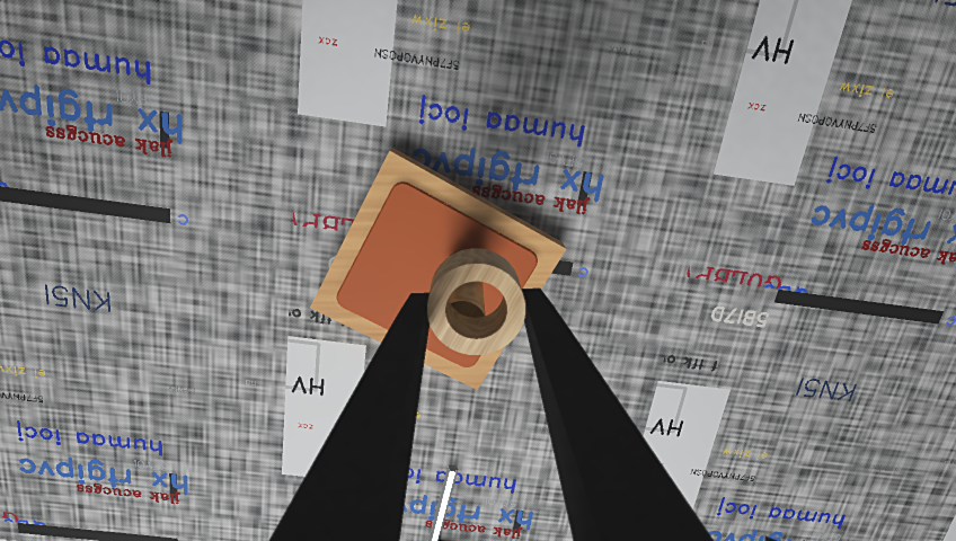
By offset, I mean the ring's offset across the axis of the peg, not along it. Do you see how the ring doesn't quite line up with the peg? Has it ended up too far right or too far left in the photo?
It's ended up too far right.

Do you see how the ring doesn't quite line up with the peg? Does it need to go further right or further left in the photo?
It needs to go further left.

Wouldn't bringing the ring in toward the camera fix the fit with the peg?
No
